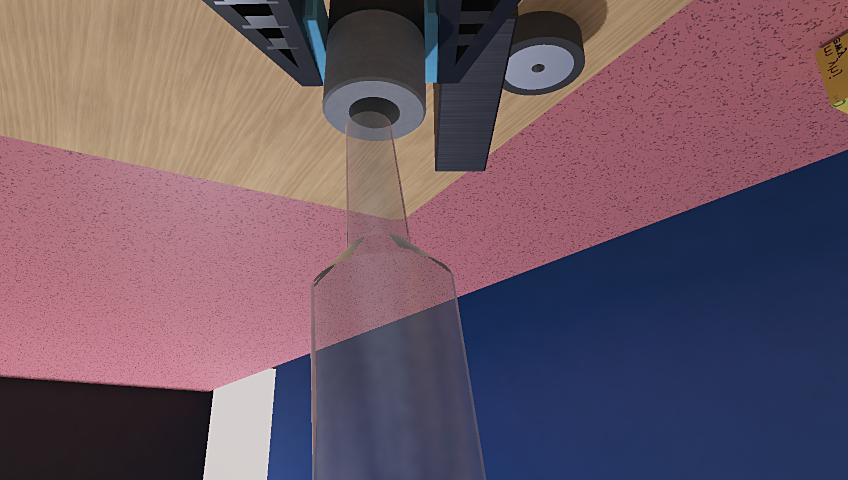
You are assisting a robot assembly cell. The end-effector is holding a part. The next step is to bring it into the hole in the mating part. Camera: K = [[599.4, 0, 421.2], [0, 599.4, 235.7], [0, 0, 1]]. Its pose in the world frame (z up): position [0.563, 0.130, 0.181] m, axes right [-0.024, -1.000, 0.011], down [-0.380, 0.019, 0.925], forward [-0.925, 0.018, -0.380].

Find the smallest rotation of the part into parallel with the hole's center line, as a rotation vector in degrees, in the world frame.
[-6, -7, 0]

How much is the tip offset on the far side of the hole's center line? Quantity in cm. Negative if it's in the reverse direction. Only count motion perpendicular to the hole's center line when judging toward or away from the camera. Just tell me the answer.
-3.27

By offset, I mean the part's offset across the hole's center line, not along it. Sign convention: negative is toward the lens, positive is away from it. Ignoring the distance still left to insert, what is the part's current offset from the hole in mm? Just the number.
-32.7

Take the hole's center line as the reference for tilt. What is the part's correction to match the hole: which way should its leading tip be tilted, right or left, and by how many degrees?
Right, 5 degrees

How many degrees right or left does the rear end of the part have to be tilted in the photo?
5° left.

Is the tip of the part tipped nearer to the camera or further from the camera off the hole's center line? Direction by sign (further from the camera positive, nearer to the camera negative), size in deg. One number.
8

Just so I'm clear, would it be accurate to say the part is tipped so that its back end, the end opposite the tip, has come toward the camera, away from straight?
Yes

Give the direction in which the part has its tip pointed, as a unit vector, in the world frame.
[-0.17, 0.11, -0.98]

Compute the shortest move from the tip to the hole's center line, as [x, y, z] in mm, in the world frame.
[-32.5, 3.2, 1.7]

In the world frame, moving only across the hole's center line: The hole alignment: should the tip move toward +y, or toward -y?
+y

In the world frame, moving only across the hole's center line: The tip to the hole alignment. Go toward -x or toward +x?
-x
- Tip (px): (368, 127)
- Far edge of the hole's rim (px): (374, 128)
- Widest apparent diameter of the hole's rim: 51 px
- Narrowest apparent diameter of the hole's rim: 31 px
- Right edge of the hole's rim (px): (400, 114)
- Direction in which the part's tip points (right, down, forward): [-0.11, -0.84, 0.53]
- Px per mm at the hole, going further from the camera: 4.1
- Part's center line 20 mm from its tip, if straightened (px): (361, 373)
